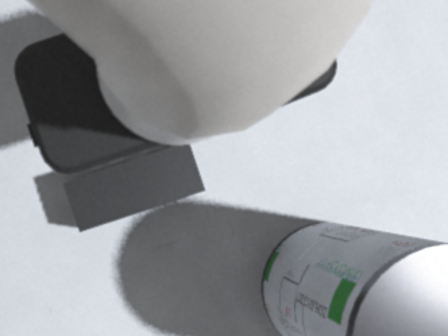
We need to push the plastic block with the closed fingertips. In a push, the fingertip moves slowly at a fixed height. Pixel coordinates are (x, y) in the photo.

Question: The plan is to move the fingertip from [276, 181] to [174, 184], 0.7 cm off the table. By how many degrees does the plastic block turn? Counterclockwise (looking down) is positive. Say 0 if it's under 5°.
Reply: 0
